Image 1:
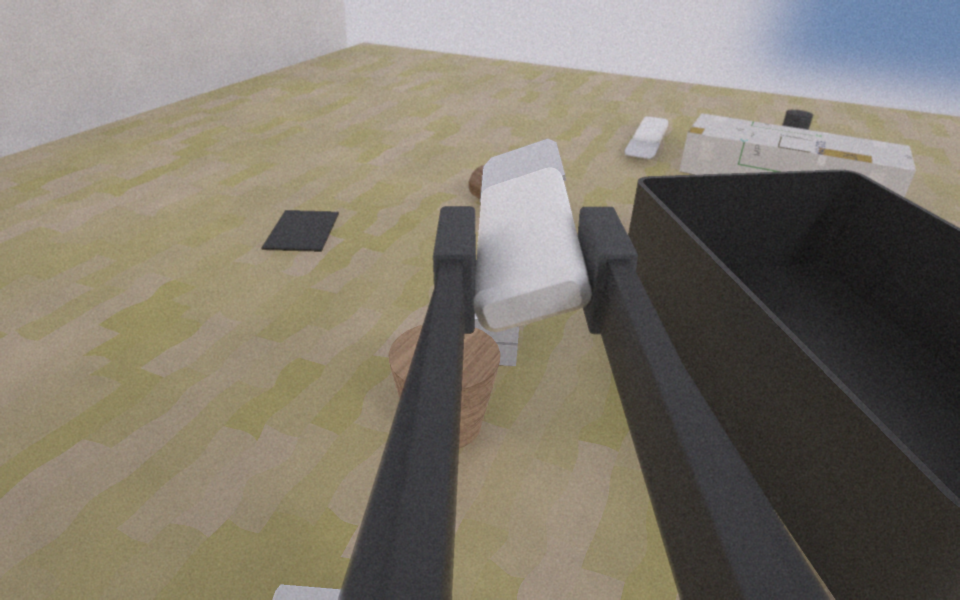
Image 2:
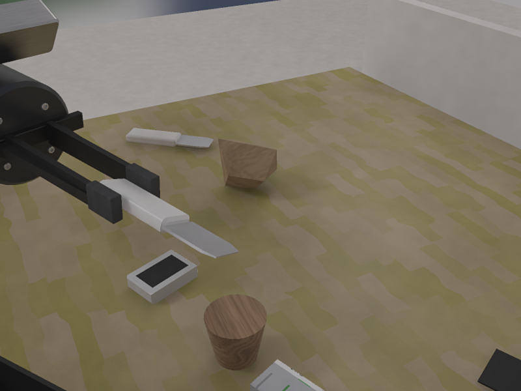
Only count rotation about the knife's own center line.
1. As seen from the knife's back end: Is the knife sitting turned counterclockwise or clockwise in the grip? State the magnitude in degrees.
19.6° counterclockwise

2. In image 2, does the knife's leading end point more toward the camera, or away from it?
toward
